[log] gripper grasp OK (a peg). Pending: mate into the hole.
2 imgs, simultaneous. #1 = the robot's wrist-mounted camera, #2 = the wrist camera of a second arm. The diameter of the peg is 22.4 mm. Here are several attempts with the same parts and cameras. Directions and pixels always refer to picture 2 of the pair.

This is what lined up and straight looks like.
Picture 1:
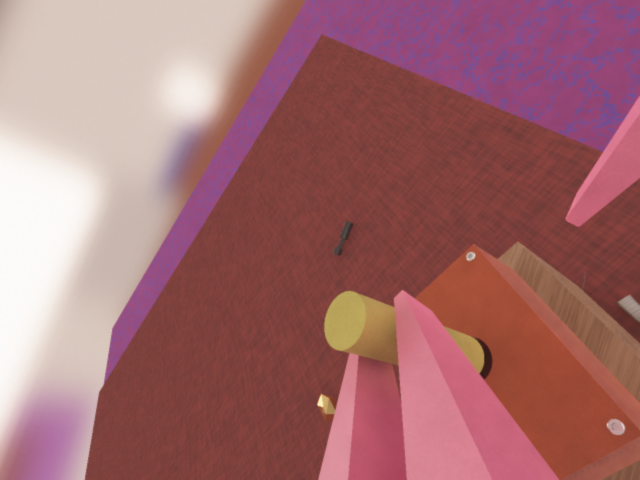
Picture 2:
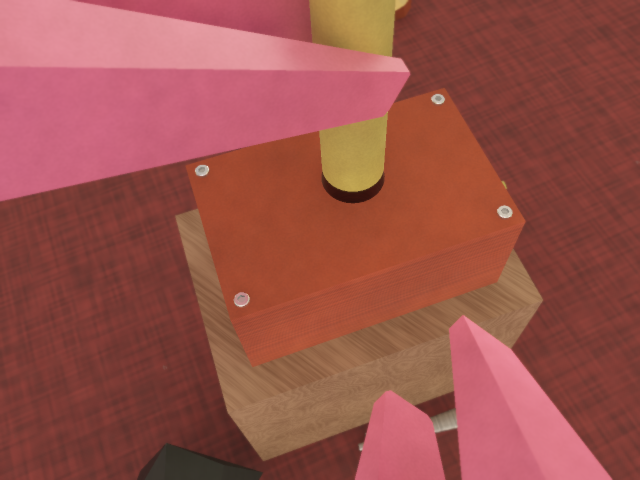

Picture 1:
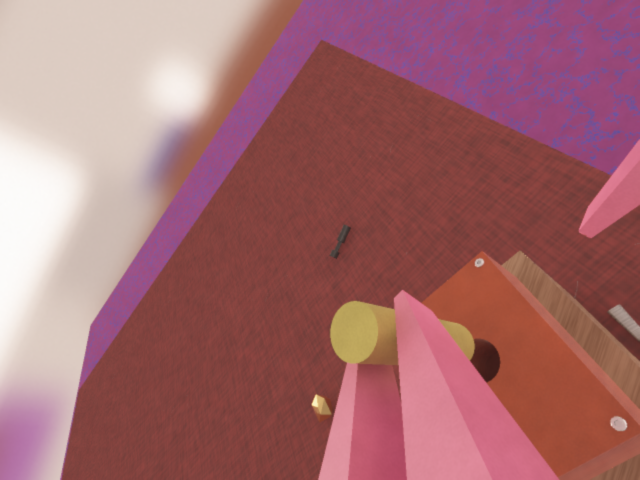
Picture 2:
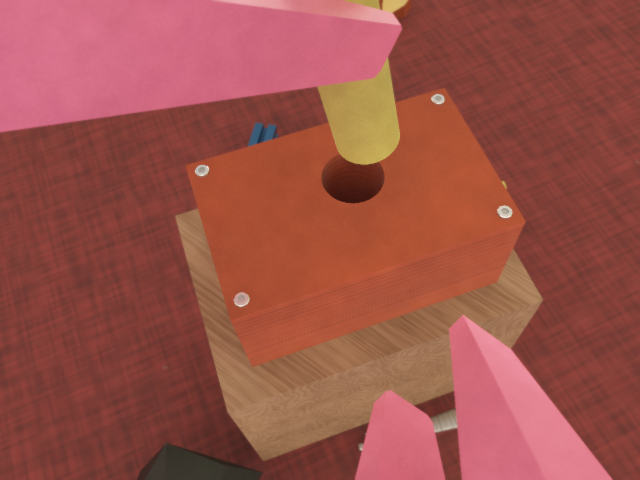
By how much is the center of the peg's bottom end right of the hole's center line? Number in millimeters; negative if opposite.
5
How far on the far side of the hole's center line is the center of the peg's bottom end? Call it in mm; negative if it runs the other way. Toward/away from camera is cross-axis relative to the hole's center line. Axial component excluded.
3
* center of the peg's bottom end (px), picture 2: (367, 137)
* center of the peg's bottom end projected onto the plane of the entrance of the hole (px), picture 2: (366, 171)

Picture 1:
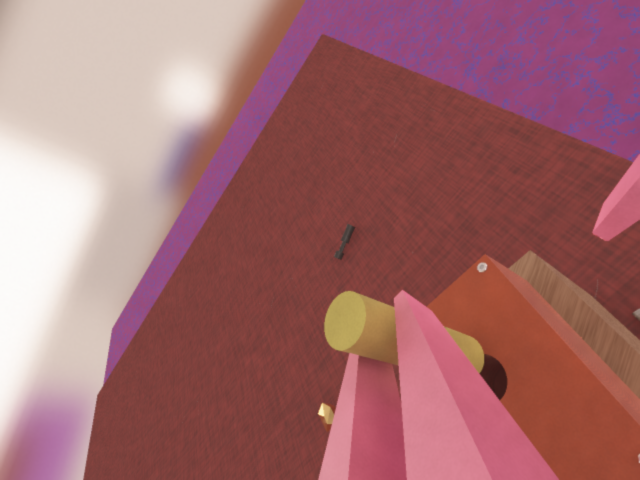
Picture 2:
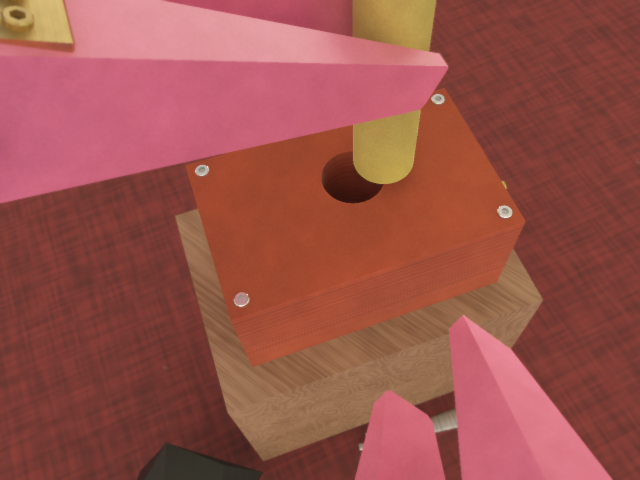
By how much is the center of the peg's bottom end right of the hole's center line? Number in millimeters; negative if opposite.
11
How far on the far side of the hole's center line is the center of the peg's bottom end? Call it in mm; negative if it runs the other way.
6
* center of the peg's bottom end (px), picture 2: (383, 159)
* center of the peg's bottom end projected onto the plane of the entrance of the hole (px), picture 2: (383, 163)

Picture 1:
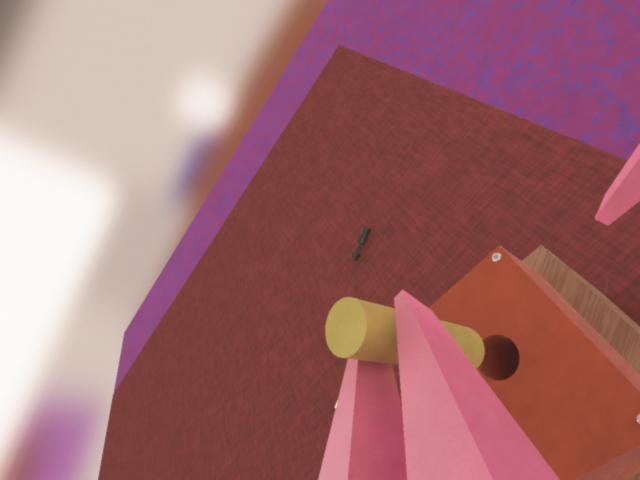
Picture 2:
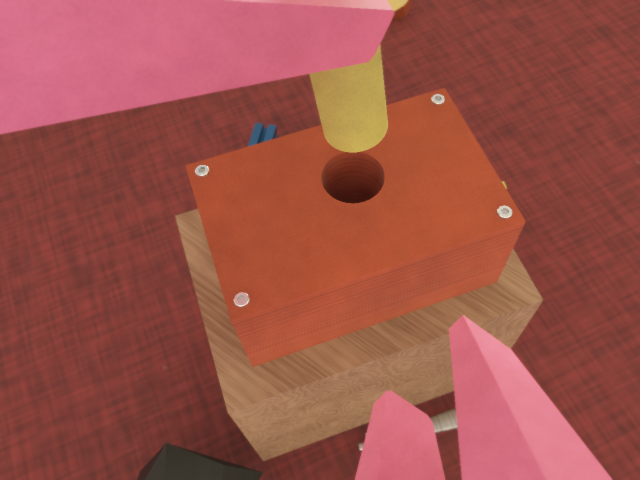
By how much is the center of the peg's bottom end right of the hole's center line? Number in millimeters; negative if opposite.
1
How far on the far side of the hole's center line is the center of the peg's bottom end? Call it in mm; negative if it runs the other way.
6
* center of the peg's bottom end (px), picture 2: (355, 126)
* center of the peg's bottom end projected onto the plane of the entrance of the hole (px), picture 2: (355, 163)

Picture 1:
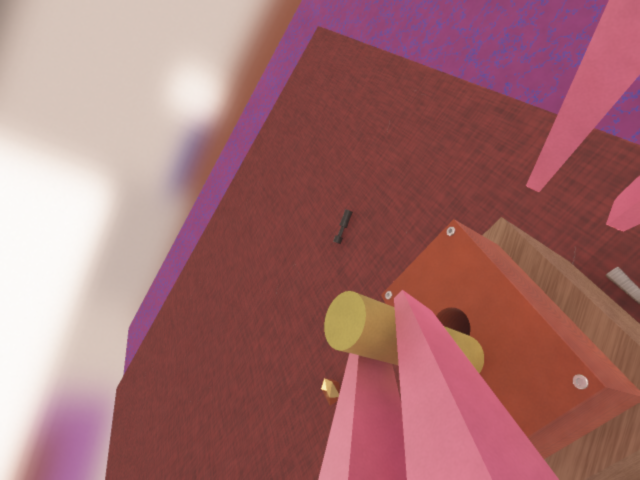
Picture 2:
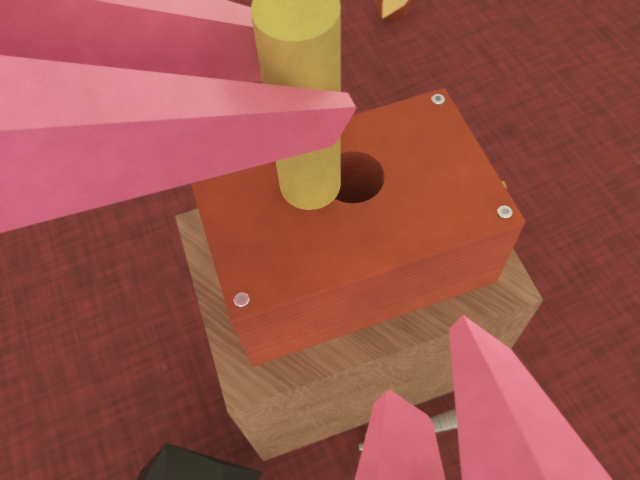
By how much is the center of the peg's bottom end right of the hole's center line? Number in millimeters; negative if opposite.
-16
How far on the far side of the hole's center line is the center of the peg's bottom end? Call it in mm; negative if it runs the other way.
-2
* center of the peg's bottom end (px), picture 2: (310, 183)
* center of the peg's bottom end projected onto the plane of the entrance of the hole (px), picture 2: (310, 184)

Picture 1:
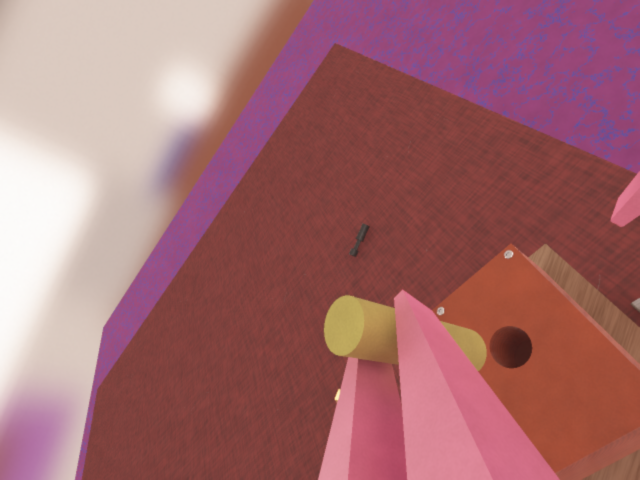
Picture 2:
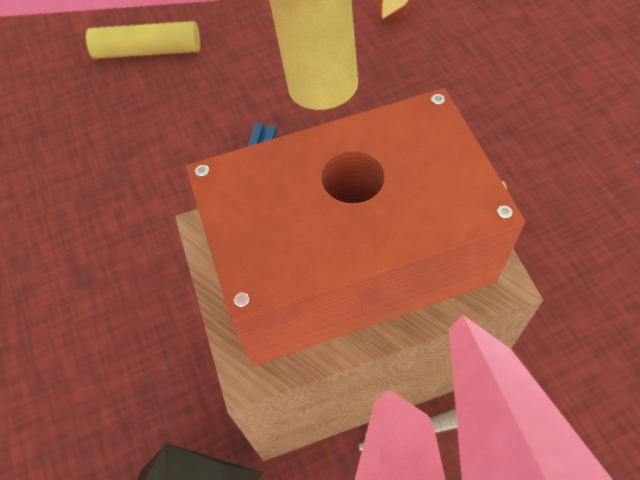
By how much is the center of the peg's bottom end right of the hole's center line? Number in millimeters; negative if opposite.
-9
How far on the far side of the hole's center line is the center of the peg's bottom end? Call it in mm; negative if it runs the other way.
7
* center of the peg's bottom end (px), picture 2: (323, 84)
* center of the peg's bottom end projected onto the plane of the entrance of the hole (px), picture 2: (327, 161)
